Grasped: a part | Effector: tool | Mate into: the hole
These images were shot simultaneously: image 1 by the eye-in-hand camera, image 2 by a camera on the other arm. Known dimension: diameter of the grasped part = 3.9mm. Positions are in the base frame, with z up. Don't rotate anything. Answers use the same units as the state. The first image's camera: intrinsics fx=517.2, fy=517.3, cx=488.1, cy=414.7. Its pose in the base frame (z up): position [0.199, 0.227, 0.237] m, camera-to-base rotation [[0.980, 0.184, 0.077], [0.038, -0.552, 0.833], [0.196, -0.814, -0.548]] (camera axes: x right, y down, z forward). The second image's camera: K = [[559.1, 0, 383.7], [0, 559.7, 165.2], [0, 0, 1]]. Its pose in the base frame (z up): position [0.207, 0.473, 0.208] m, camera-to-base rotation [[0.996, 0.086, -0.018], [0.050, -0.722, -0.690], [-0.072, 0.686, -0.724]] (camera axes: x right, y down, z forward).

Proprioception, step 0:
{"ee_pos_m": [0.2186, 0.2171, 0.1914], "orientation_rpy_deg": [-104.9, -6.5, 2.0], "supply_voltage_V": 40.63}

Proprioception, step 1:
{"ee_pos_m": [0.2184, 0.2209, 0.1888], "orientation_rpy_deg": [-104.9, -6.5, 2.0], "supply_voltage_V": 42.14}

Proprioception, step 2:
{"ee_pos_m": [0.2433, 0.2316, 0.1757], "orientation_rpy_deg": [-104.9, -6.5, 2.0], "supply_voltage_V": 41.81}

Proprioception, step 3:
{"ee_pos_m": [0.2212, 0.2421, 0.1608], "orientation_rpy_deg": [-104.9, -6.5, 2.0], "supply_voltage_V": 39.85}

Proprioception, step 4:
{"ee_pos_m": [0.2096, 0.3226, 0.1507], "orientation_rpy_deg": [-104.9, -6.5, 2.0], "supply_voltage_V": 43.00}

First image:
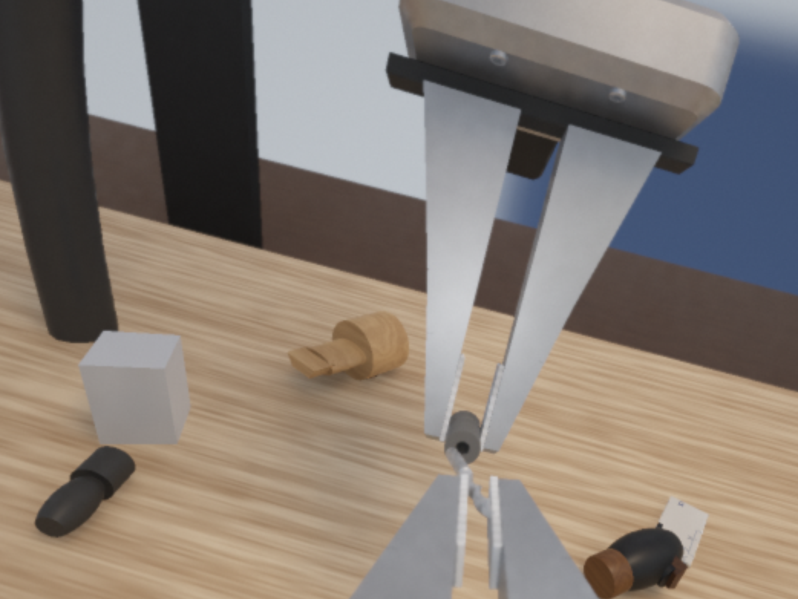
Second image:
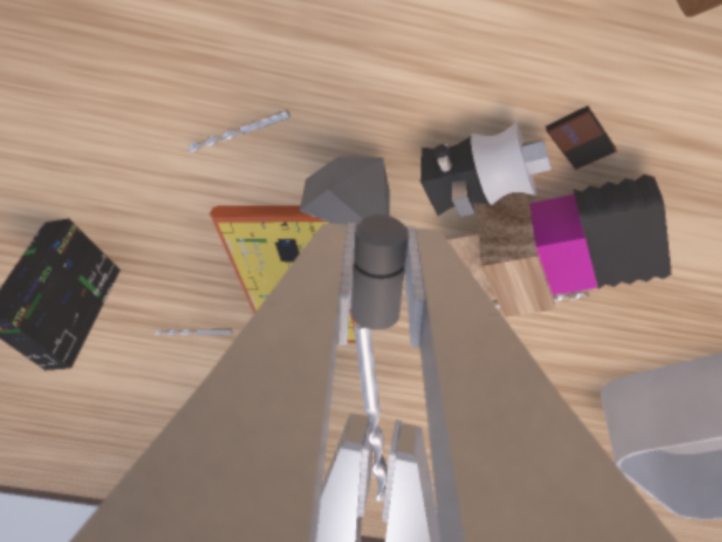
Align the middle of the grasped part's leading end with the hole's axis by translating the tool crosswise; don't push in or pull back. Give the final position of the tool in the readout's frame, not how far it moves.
[0.2127, 0.3228, 0.1513]
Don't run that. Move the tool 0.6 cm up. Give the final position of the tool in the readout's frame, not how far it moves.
[0.2096, 0.3226, 0.1567]
